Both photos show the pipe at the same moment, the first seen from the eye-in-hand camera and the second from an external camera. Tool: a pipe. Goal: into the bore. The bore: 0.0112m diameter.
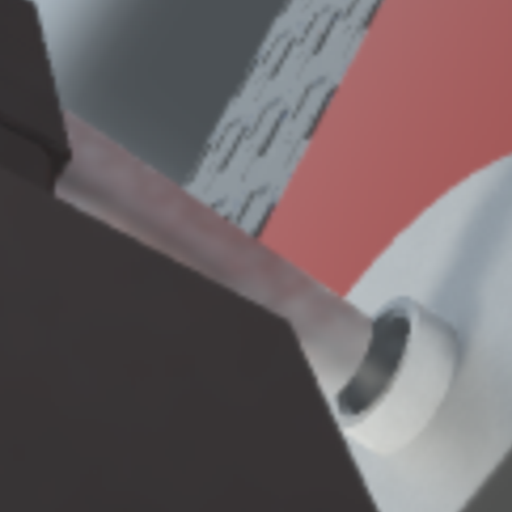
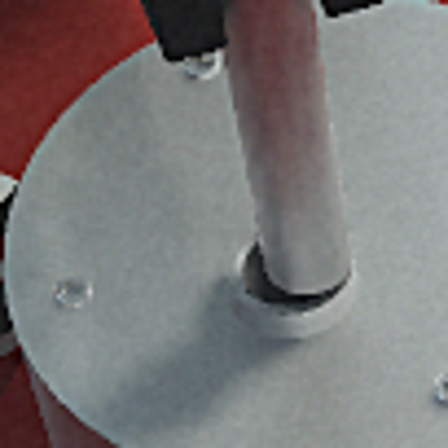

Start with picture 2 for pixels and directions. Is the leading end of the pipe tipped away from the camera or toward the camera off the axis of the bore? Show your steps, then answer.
If it were straight, the pipe would be seen about 39° from end-on
It's seen about 37° from end-on
Its tail end leans 39 - 37 = 2° toward the camera, so its leading end points away from the camera
=> Away
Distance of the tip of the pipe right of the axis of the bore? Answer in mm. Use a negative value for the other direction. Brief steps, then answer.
Leading end at (308,258), bore at (289,263)
Gap along the axis ≈ 1.8 mm
Pushed straight in, it lands at (310,268)
Its miss has a component of 20.1 px right
Scale that way ≈ 8.64 px/mm
Offset = 20.1 / 8.64 = 2.3 mm
=> 2.3
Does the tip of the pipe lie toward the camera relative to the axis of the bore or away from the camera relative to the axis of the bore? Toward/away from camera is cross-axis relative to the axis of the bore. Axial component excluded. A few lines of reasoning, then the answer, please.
Picture 2: leading end at (308,258), bore at (289,263)
Picture 1: leading end at (344,357), bore at (372,360)
Let g be the gap along the axis, d the offset away from picture 2's camera, and s the offset to the right in picture 2
s ≈ 2.3 mm
In picture 2 it looks 0.1 mm out along the axis: 0.63 g + 0.78 d = 0.1
In picture 1 it looks 2.5 mm out along the axis: 0.94 g - 0.31 d + 0.17 s = 2.5
Solving: g = 1.8 mm, d = -1.3 mm
=> Toward
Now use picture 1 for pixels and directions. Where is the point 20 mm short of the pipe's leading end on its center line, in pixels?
(182,247)
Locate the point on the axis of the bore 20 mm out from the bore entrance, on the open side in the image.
(208,251)
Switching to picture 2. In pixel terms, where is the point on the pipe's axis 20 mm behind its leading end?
(289,152)
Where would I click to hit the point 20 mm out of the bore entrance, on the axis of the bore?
(268,152)
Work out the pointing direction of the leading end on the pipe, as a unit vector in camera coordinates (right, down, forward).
[0.01, 0.62, 0.79]
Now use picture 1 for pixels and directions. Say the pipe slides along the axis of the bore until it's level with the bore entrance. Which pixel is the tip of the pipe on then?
(359,367)
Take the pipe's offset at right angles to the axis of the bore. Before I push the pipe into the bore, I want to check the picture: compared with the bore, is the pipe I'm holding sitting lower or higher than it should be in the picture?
lower
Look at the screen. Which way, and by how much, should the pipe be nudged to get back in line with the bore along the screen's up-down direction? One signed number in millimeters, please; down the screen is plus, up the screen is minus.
-1.4 mm
